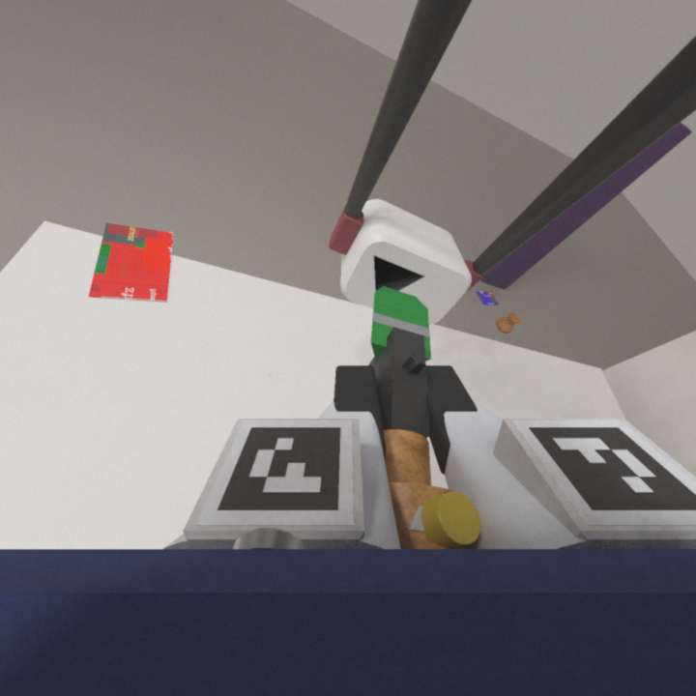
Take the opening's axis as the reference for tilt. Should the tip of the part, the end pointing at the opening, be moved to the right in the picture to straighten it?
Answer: No
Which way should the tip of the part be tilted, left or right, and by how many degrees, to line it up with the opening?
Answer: Left, 7 degrees
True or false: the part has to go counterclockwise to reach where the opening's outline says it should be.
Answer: False.
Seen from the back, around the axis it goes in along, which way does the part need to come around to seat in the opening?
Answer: Clockwise
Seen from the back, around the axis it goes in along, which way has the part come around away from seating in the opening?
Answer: Counterclockwise
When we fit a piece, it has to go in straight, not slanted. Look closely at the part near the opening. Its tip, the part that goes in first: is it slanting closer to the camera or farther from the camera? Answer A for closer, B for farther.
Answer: A
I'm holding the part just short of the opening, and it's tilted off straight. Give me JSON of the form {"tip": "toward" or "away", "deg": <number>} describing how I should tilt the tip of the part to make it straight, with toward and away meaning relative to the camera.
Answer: {"tip": "away", "deg": 4}
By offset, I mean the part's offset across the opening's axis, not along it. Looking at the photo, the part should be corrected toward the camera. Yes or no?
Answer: No
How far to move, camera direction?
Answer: 2 mm away from the camera.
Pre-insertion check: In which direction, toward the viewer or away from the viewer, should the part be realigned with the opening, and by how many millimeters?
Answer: Away from the viewer, 2 mm
